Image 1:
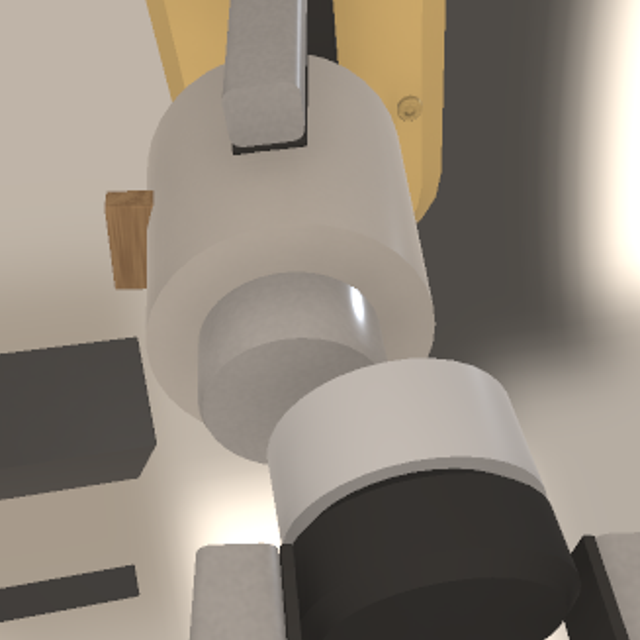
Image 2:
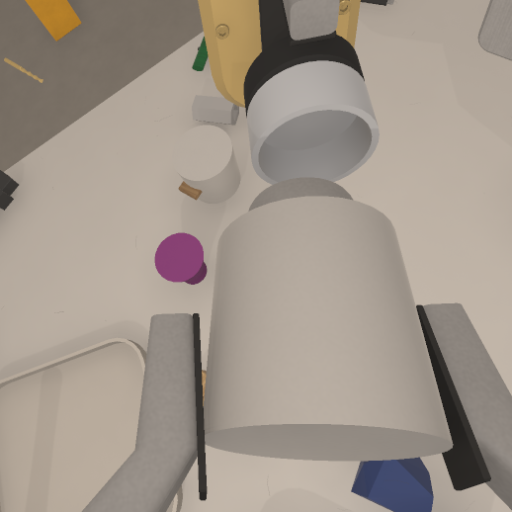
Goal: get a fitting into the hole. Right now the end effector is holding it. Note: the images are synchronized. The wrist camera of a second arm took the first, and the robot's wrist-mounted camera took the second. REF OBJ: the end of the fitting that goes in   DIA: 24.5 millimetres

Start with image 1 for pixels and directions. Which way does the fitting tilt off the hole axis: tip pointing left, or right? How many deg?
4 degrees left

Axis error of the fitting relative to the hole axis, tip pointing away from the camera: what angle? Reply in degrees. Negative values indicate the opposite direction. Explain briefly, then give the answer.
Tip at [295, 407]
50 mm back along its center line: [273, 185]
If it were straight, that would be at [247, 165]
The difference has a component of 24.7 px away from the camera
At about 5.12 px/mm, that's 24.7 / 5.12 = 4.8 mm
Its back end leans asin(4.8 / 50) = 6° that way, so its tip points toward the camera
Answer: -6

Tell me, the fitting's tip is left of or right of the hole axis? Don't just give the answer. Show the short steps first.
Tip at [295, 407], hole at [387, 440]
Gap along the axis ≈ 9.3 mm
Pushed straight in, it lands at [307, 468]
Its miss has a component of 84.7 px left
Scale that way ≈ 8.64 px/mm
Offset = 84.7 / 8.64 = 9.8 mm
Answer: left

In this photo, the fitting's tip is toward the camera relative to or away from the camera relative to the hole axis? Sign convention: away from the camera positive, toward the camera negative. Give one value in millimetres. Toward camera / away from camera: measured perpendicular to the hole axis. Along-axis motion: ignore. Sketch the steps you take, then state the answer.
Image 1: tip at [295, 407], hole at [387, 440]
Image 2: tip at [299, 210], hole at [313, 152]
Let g be the gap along the axis, d the offset away from image 1's camera, and s the offset to the right in image 1
s ≈ -9.8 mm
In image 1 it looks 7.0 mm out along the axis: 0.83 g - 0.56 d - 0.03 s = 7.0
In image 2 it looks -5.7 mm across the axis (right is positive): -0.91 d + 0.4 s = -5.7
Solving: g = 9.4 mm, d = 2.0 mm
Answer: 2.0
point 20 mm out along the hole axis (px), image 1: [353, 317]
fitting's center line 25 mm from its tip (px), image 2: [307, 306]
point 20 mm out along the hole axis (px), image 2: [328, 227]
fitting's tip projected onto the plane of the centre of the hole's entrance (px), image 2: [294, 178]

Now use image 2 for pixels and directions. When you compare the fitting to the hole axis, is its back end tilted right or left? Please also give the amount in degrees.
4 degrees left

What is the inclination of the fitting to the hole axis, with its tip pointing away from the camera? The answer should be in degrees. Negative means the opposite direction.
6

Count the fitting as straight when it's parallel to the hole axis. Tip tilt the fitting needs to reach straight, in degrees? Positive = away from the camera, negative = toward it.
-6°
